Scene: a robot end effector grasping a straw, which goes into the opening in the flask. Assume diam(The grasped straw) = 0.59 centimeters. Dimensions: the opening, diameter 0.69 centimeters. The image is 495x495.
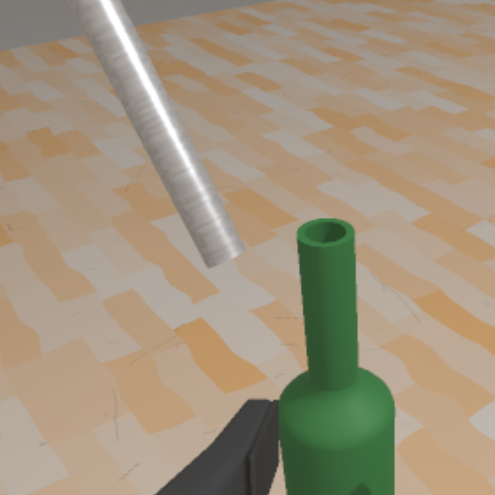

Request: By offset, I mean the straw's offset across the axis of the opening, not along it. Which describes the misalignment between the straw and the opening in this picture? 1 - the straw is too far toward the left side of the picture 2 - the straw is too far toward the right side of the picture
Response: 1
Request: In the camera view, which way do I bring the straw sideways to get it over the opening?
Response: To the right
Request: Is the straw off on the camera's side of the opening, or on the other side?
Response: the camera's side
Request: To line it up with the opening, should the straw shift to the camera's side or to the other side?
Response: the other side
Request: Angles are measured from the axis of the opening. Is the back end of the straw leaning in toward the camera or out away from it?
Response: away
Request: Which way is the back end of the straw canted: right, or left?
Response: It's canted left.
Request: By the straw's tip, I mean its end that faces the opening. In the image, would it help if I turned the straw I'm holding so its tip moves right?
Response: No
